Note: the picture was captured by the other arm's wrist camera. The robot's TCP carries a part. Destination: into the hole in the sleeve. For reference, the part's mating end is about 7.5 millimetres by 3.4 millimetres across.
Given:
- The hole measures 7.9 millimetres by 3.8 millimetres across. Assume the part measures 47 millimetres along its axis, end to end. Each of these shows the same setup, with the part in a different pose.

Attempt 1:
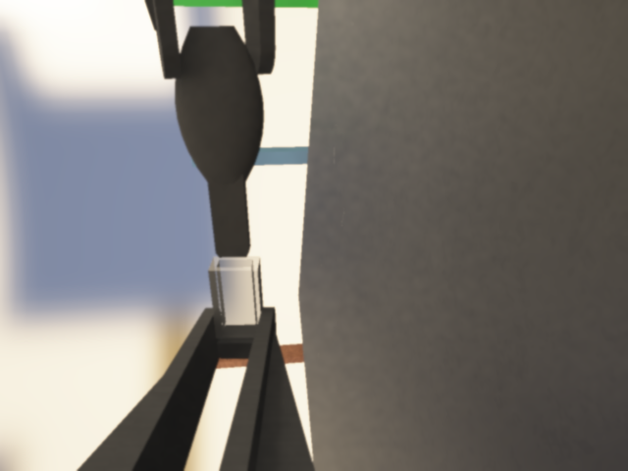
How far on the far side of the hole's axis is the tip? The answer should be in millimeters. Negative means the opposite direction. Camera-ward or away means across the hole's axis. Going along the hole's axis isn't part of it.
-0.1

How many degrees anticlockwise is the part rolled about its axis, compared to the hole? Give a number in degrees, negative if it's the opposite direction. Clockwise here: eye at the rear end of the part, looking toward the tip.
0

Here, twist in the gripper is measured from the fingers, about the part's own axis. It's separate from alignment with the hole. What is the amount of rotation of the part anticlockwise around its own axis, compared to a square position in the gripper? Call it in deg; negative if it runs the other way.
-19

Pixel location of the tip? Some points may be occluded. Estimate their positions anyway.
(234, 254)

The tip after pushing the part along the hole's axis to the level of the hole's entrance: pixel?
(234, 263)

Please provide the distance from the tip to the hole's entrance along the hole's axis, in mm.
2.3 mm

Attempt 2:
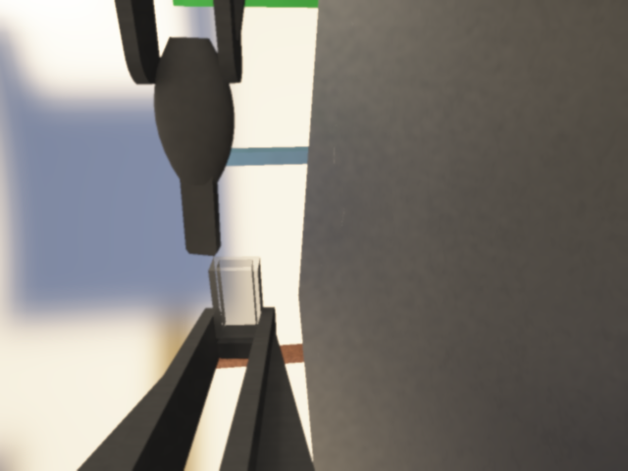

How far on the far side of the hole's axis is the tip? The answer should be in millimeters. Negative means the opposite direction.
6.7

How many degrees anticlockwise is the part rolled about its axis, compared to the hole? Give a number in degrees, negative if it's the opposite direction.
-9

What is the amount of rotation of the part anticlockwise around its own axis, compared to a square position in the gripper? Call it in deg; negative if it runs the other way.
-9

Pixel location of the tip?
(203, 252)

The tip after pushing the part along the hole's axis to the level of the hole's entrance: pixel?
(204, 253)

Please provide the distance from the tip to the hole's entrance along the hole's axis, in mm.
0.3 mm

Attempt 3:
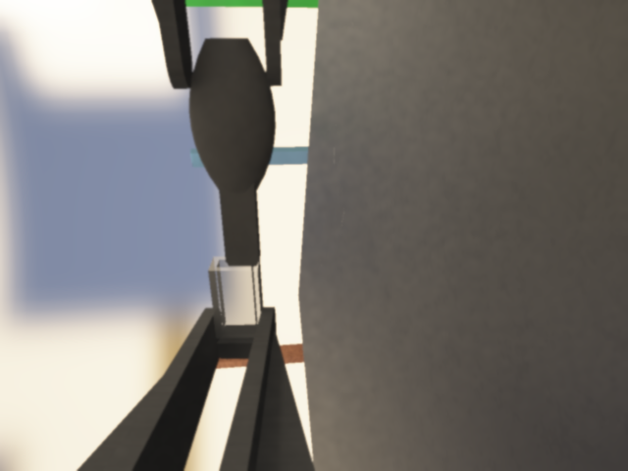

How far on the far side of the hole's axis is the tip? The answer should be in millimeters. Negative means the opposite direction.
-1.0

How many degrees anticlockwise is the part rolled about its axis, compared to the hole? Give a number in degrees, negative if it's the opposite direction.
-3

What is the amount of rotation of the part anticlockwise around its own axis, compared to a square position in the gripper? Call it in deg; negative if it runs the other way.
-7

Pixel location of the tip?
(243, 263)

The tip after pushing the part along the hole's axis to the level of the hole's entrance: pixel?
(243, 264)

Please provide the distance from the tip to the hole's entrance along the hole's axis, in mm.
0.2 mm
